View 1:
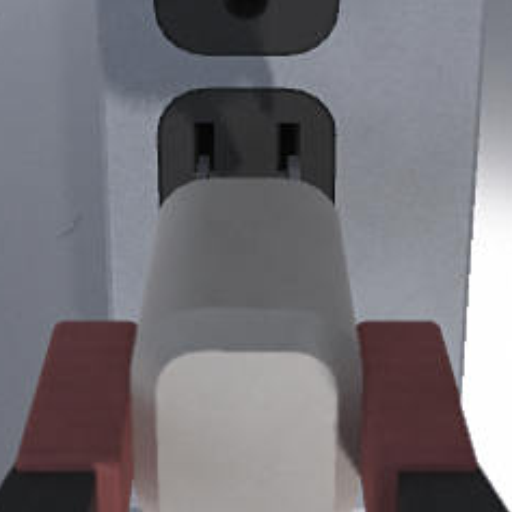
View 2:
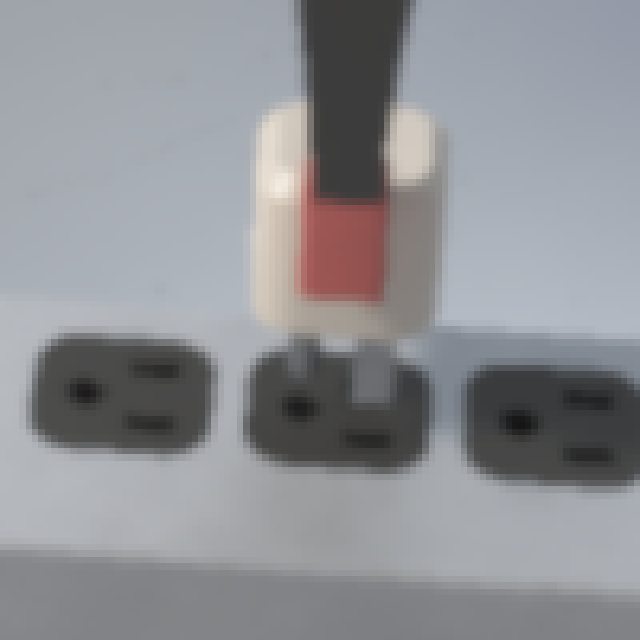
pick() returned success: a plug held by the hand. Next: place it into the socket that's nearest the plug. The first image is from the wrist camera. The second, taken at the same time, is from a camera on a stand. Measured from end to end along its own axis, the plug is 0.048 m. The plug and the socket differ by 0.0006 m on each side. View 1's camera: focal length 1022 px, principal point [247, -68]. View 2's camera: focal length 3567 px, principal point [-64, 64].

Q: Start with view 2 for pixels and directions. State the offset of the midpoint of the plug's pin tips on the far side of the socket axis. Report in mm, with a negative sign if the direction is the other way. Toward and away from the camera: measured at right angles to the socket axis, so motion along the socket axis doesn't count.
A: -0.4
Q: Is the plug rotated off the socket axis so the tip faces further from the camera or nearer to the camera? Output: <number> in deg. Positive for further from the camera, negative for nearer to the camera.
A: 0.0
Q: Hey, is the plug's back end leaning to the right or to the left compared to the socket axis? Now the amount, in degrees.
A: 0.0°
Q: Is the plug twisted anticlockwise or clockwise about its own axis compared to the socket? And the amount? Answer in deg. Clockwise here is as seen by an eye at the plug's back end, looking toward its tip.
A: 0.0°
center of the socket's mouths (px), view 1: [246, 177]
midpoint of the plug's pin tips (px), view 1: [248, 206]
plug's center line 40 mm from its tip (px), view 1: [246, 397]
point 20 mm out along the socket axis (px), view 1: [245, 249]
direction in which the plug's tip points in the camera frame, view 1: [0.01, -0.25, 0.97]
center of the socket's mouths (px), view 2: [338, 409]
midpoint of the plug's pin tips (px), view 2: [340, 372]
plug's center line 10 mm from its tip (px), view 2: [343, 325]
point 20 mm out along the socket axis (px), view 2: [343, 317]
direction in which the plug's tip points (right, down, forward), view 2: [0.03, 0.78, 0.62]
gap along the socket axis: 8.6 mm
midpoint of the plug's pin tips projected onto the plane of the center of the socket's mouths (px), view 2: [337, 410]
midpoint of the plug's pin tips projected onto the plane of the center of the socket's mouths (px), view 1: [248, 177]
